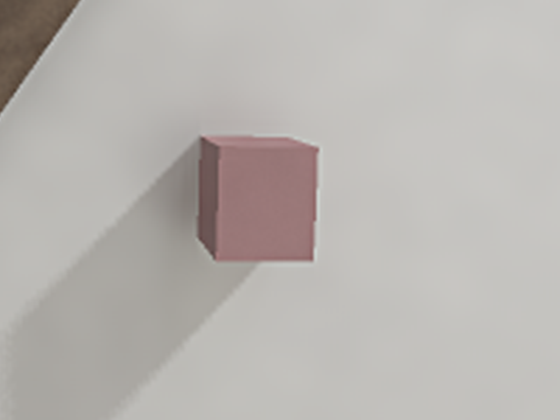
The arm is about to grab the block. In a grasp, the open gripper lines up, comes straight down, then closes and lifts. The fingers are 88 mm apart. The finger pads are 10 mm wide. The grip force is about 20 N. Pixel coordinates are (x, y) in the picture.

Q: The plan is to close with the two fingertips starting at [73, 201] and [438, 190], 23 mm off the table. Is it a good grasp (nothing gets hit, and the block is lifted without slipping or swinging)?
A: Yes
